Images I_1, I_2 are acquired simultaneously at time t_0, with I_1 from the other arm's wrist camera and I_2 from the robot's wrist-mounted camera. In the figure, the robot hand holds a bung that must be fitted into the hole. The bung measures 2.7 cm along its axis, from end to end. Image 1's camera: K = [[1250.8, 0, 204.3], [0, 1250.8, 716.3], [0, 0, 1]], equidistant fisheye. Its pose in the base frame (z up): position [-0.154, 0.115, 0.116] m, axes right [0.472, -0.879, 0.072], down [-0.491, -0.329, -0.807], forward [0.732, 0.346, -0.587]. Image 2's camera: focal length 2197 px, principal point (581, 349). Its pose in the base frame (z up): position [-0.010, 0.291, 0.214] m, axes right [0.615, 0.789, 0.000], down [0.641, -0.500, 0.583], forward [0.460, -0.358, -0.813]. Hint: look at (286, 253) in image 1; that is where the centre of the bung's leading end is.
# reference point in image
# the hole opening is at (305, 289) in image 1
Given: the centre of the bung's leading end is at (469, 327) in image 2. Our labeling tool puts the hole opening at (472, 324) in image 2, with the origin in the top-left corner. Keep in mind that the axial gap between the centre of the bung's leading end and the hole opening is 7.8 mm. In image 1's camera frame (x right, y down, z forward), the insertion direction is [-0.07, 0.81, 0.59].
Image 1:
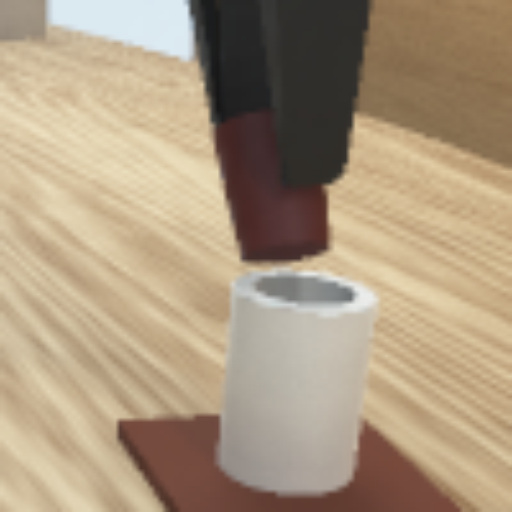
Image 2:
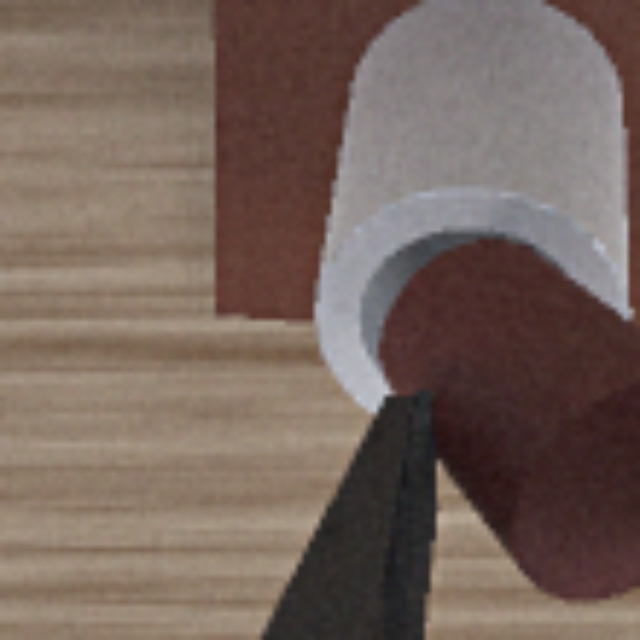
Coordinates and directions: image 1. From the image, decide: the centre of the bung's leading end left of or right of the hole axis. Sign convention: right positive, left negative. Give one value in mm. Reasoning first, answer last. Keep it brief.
Leading end at (286, 253), hole at (305, 289)
Gap along the axis ≈ 7.8 mm
Pushed straight in, it lands at (282, 290)
Its miss has a component of 22.5 px left
Scale that way ≈ 4.93 px/mm
Offset = 22.5 / 4.93 = 4.6 mm
=> -4.6
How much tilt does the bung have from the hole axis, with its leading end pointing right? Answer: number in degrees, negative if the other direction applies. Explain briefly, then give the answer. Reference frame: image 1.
Leading end at (286, 253)
20 mm back along its center line: (270, 160)
If it were straight, that would be at (295, 157)
The difference has a component of 25.7 px left
At about 5.05 px/mm, that's 25.7 / 5.05 = 5.1 mm
Its rear end leans asin(5.1 / 20) = 15° that way, so its leading end points right
=> 15
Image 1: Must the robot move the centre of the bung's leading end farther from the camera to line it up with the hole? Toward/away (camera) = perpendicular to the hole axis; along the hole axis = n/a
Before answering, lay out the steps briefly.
Image 1: leading end at (286, 253), hole at (305, 289)
Image 2: leading end at (469, 327), hole at (472, 324)
Let g be the gap along the axis, d the offset away from image 1's camera, and s the offset to the right in image 1
s ≈ -4.6 mm
In image 1 it looks 6.8 mm out along the axis: 0.96 g + 0.28 d = 6.8
In image 2 it looks -0.3 mm across the axis (right is positive): 0.91 d - 0.41 s = -0.3
Solving: g = 7.8 mm, d = -2.4 mm
=> yes
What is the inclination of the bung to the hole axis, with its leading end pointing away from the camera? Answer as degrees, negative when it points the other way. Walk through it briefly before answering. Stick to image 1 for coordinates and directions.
If it were straight, the bung would be seen about 76° from end-on
It's seen about 102° from end-on
Its rear end leans 102 - 76 = 26° farther from the camera, so its leading end points closer to the camera
=> -26
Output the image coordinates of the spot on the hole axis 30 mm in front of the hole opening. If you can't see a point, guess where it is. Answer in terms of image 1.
(320, 147)
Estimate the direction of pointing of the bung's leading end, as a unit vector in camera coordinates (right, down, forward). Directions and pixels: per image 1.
[0.15, 0.98, 0.14]
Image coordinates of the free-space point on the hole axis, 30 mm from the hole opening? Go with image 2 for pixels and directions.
(458, 531)
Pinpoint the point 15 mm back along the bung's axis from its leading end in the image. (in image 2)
(552, 413)
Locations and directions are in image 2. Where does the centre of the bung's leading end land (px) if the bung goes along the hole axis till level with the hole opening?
(472, 279)
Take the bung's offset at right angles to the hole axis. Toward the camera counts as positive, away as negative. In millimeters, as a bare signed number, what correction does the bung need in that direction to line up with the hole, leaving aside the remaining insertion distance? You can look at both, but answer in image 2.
-5.1
